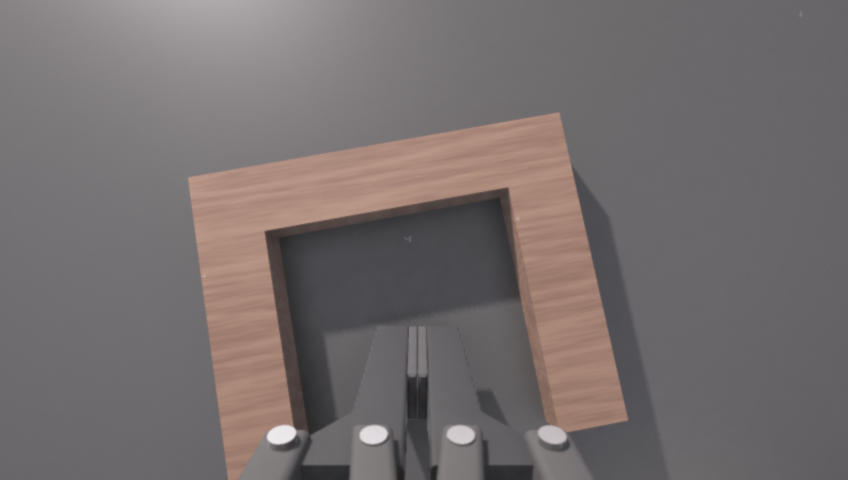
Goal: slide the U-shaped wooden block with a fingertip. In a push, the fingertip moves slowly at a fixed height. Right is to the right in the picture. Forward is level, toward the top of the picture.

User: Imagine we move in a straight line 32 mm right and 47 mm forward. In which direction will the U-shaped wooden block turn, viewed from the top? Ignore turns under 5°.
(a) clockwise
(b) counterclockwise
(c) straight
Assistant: b
